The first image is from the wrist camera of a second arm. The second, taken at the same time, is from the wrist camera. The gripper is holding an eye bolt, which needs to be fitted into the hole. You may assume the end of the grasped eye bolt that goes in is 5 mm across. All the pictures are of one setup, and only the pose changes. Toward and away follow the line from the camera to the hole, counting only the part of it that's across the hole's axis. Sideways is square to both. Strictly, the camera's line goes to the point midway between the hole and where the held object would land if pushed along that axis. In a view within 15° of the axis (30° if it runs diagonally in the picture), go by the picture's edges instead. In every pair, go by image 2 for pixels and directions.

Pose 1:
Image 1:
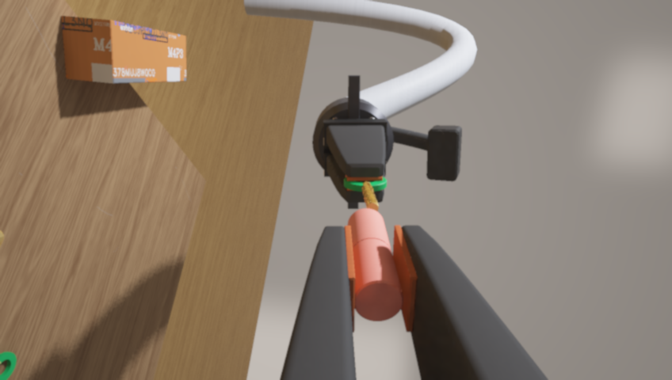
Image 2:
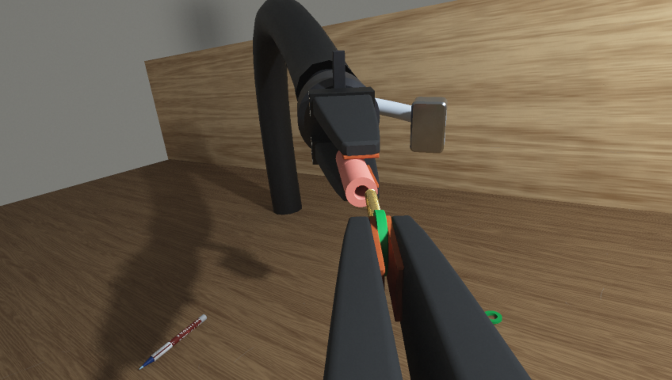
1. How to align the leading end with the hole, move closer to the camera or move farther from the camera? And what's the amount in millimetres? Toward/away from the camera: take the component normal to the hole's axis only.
Farther, 3 mm
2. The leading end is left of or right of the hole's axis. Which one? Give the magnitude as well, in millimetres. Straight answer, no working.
Right, 3 mm
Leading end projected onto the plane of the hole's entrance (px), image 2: [366, 184]

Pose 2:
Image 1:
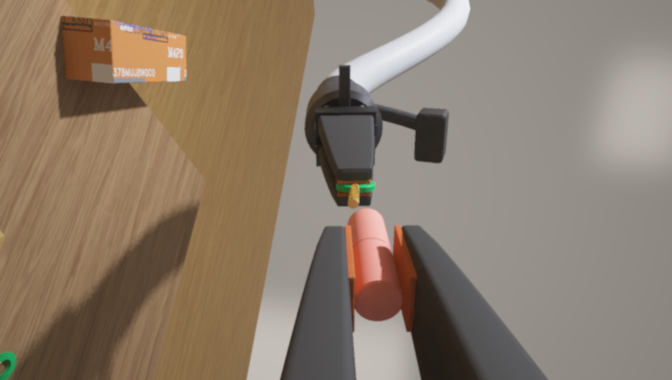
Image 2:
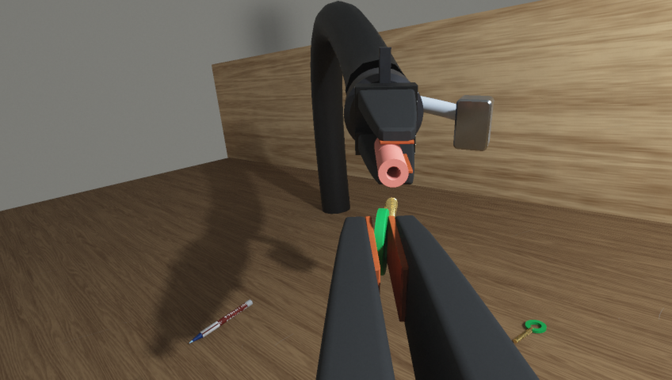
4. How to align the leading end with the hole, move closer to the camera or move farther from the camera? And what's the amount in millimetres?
Closer, 3 mm
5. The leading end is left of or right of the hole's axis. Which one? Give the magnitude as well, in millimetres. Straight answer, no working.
Left, 3 mm
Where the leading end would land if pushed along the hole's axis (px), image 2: [387, 180]

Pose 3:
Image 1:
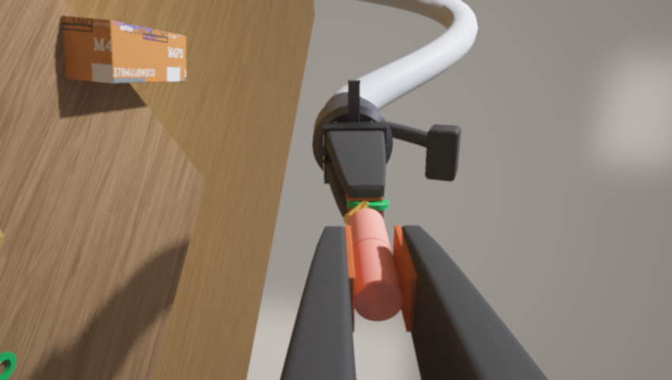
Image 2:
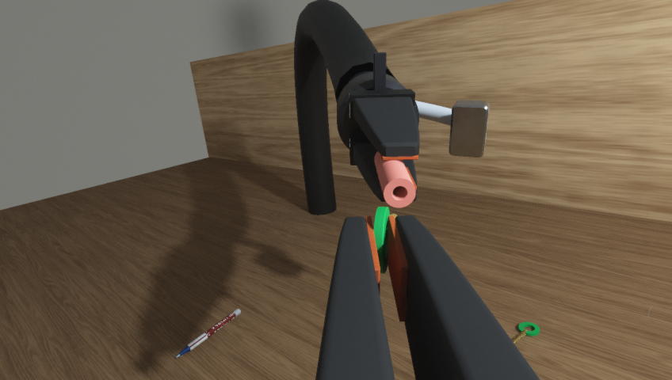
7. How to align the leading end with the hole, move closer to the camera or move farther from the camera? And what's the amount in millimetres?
Closer, 4 mm
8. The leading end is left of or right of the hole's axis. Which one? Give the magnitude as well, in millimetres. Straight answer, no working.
Left, 6 mm
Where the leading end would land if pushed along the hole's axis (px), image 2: [389, 205]

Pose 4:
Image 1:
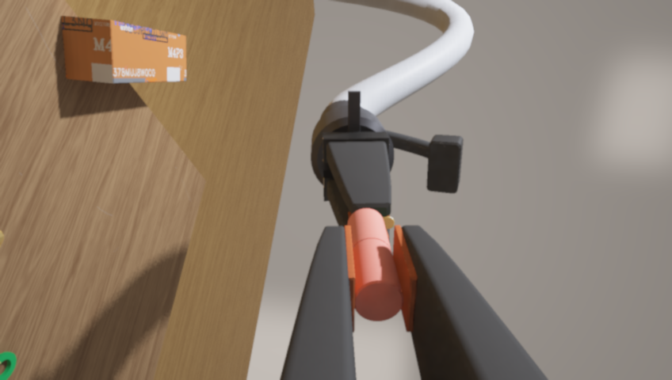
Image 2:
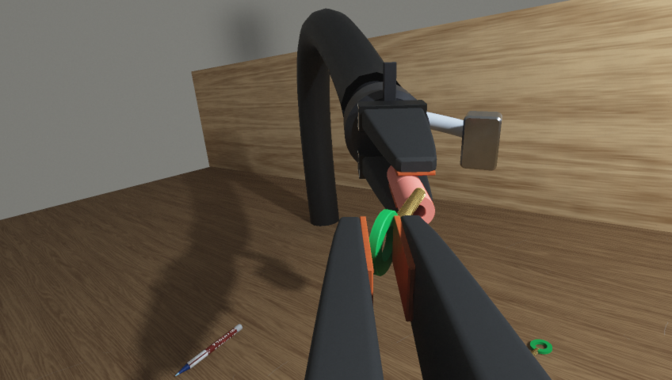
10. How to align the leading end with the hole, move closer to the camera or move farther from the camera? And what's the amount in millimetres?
Farther, 8 mm
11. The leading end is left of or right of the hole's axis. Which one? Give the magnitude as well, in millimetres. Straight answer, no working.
Right, 4 mm
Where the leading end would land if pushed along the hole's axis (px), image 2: [419, 191]
